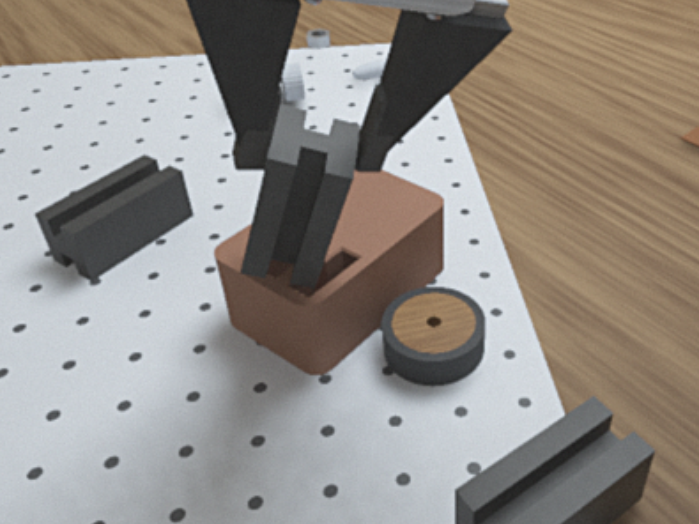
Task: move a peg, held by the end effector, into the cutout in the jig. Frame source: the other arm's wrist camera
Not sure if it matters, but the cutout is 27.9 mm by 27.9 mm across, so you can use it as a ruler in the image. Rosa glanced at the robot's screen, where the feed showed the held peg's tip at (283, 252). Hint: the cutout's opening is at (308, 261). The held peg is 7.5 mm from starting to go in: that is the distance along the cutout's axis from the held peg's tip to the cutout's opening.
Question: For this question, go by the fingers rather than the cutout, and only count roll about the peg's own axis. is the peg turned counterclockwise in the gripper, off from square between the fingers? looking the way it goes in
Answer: no
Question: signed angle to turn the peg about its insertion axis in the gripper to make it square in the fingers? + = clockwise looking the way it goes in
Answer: -18.6°
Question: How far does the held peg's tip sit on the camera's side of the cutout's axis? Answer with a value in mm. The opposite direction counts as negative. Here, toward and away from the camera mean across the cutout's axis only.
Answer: 1
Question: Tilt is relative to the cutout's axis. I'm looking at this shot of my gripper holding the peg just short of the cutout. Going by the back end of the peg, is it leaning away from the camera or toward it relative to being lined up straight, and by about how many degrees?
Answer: Toward the camera, 13.9°
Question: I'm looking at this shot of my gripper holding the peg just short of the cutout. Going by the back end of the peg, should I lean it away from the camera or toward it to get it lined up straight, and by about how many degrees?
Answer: Away from the camera, 13.9°
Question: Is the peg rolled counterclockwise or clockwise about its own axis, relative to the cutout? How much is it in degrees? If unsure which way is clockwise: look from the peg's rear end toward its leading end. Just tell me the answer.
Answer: Counterclockwise, 38.4°
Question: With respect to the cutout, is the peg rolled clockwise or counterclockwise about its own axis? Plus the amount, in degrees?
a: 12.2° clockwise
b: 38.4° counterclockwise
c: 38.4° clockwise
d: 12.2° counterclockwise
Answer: b
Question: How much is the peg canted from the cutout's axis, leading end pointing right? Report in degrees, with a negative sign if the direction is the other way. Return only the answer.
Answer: -16.2
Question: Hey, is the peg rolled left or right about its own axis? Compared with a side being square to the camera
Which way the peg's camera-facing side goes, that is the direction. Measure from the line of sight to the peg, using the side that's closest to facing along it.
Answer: Right
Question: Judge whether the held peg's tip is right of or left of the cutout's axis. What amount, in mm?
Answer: Left, 9 mm
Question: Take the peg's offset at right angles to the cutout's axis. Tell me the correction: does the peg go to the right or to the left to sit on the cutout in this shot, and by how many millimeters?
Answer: To the right, 9 millimeters
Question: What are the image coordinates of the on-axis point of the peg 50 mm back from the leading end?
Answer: (309, 161)
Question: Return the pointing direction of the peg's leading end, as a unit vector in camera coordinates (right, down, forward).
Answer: [-0.35, 0.65, 0.67]
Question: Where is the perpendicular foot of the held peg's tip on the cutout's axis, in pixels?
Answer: (306, 247)
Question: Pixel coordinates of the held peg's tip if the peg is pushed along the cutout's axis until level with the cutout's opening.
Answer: (285, 267)
